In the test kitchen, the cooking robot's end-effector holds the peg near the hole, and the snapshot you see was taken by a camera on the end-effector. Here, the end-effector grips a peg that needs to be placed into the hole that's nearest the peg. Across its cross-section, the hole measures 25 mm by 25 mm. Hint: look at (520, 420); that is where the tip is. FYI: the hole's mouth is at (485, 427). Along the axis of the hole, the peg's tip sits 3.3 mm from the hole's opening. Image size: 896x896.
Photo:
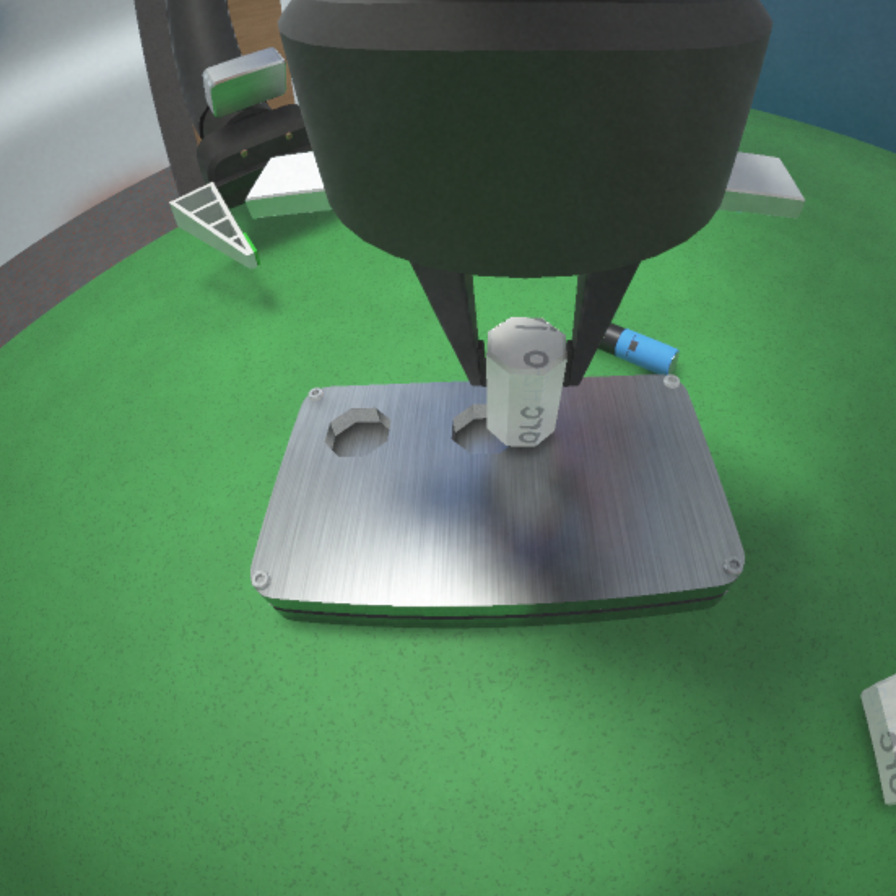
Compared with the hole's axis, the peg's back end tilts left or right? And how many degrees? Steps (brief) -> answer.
Tip at (520, 420)
30 mm back along its center line: (525, 365)
If it were straight, that would be at (519, 355)
The difference has a component of 4.7 px right
At about 3.13 px/mm, that's 4.7 / 3.13 = 1.5 mm
Its back end leans asin(1.5 / 30) = 3° that way, so its tip points left
Final answer: right, 3°
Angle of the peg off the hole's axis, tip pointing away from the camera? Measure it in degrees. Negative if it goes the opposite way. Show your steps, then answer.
If it were straight, the peg would be seen about 44° from end-on
It's seen about 35° from end-on
Its back end leans 44 - 35 = 9° toward the camera, so its tip points away from the camera
Final answer: 9
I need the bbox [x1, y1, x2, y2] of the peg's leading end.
[490, 396, 550, 445]
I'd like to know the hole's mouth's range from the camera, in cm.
18.8 cm
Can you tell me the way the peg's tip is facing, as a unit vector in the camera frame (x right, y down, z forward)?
[-0.05, 0.62, 0.78]
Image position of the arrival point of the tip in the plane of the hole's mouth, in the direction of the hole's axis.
(520, 426)
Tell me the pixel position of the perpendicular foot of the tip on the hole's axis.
(485, 421)
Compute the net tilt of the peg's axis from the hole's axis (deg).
9°
